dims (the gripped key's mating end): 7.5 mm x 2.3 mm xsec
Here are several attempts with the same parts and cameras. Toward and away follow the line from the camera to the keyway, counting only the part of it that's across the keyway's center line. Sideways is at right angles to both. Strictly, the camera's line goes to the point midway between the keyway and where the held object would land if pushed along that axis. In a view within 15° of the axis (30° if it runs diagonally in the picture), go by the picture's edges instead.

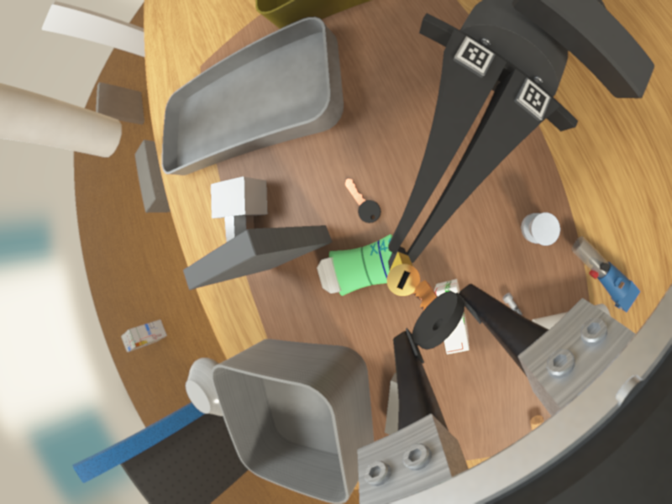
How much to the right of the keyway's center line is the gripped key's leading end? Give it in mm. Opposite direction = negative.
5.3

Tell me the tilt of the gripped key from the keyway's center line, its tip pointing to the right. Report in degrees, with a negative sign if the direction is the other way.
-2

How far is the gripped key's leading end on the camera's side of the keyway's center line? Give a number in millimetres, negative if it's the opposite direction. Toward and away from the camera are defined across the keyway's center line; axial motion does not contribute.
-5.1

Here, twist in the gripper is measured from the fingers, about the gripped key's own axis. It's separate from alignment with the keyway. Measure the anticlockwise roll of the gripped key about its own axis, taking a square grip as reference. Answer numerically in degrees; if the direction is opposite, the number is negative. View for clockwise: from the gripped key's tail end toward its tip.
14

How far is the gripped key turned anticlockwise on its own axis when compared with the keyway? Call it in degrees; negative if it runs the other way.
-17

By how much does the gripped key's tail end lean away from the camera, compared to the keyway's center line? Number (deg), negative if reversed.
-2
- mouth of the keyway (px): (403, 280)

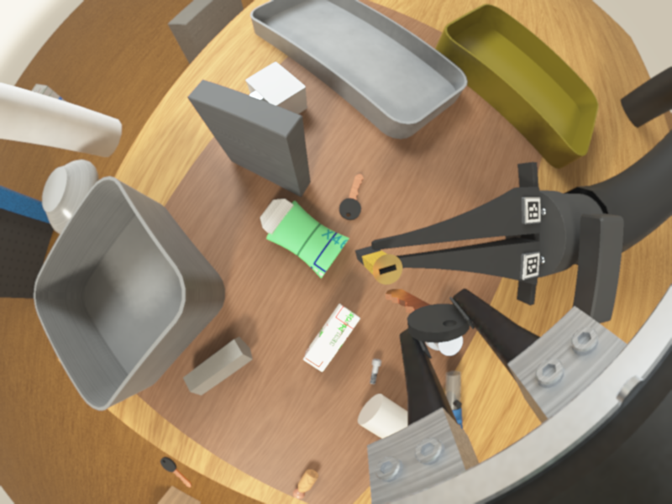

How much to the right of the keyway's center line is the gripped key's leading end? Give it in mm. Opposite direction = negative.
-2.3

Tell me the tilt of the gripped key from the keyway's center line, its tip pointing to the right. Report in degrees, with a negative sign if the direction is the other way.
-8

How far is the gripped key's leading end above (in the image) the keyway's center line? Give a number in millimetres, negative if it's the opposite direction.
-6.5

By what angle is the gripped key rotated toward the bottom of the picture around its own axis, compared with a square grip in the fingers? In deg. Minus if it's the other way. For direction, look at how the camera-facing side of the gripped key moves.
-30

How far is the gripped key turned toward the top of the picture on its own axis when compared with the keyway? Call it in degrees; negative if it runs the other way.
5

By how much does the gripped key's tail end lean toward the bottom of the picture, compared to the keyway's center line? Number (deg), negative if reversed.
-2
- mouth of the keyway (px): (387, 269)

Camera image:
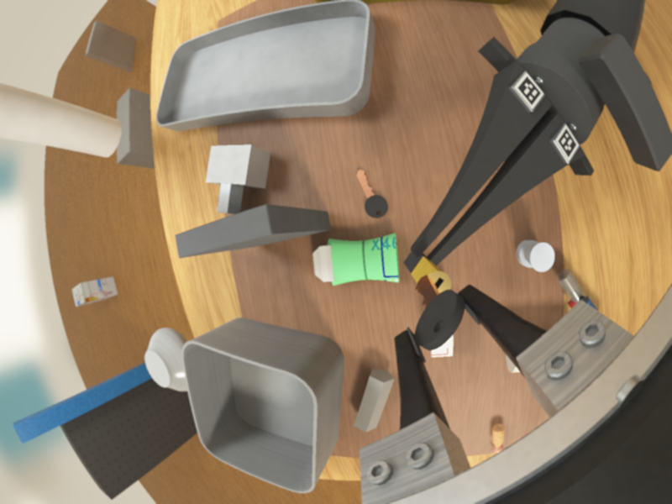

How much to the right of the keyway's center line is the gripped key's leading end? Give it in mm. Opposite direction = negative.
-7.2

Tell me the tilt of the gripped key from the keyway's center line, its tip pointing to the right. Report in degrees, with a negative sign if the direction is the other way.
6

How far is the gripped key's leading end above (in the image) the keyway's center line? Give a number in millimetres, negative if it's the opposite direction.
3.1

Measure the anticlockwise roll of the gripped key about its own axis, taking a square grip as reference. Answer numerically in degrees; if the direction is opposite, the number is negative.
19

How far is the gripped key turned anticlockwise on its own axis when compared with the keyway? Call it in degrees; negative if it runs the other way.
-1

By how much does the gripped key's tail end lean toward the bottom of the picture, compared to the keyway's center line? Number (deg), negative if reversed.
-1
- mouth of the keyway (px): (436, 286)

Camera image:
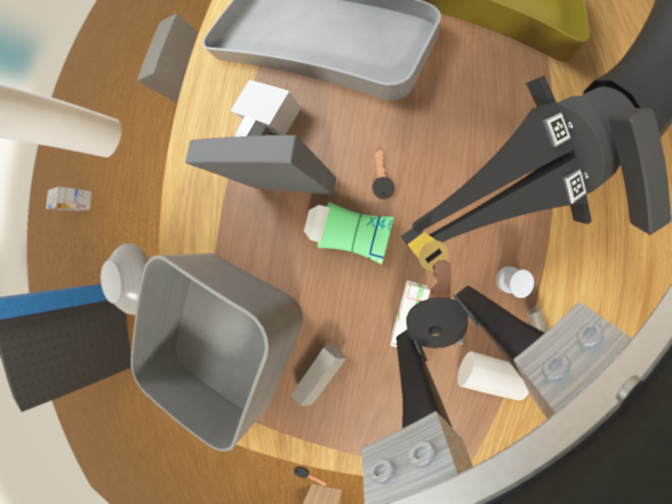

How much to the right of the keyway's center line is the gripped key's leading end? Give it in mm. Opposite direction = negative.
-0.7

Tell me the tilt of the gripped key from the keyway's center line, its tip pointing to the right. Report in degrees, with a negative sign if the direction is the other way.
19

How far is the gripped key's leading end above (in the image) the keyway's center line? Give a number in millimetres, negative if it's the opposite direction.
1.0

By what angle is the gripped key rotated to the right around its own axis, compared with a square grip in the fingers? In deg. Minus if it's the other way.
26

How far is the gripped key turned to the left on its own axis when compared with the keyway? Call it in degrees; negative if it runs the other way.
-26

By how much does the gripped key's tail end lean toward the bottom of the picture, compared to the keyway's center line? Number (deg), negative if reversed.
15
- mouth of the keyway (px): (433, 255)

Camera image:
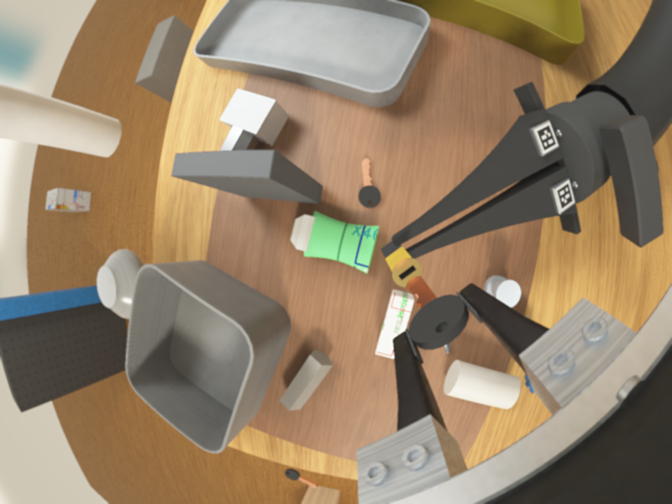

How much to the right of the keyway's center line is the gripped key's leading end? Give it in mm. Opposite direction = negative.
0.0

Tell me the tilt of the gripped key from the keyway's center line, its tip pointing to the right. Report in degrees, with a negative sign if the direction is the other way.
0

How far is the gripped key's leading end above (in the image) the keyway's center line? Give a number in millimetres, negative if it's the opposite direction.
0.0

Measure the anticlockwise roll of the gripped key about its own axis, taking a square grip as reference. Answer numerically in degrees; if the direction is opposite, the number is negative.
0

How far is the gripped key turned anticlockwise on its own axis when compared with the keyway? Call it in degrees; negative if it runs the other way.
0

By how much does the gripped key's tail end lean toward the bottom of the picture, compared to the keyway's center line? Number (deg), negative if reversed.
0
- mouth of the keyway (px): (407, 272)

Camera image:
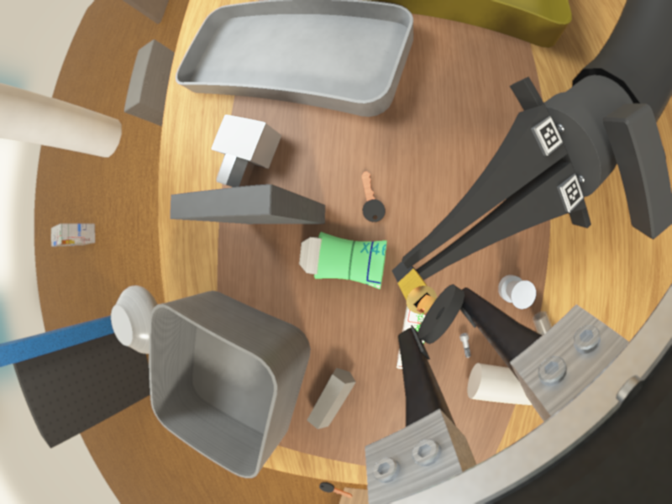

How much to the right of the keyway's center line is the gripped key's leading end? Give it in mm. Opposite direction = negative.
-0.6

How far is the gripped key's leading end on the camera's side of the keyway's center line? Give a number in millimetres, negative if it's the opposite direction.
1.3

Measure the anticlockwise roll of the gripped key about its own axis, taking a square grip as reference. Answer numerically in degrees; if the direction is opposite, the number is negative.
21

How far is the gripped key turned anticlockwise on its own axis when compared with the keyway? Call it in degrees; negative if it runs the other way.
12

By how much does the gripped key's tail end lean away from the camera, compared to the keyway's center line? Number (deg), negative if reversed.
-21
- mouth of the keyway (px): (421, 300)
